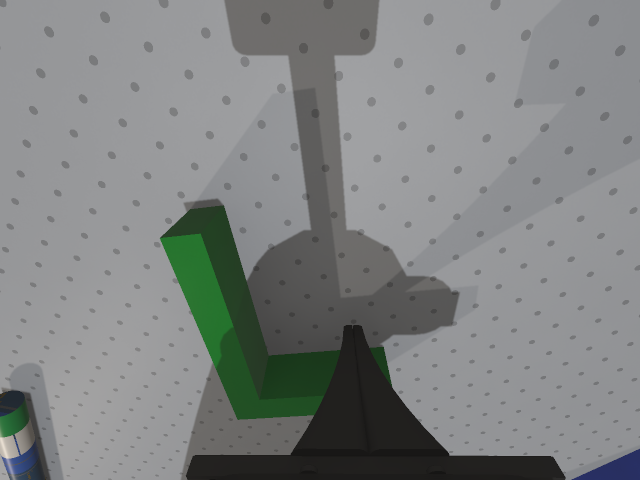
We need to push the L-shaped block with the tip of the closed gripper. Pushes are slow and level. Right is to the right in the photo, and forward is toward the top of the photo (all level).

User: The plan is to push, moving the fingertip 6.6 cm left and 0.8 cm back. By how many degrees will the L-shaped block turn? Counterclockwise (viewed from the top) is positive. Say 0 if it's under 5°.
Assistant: 0
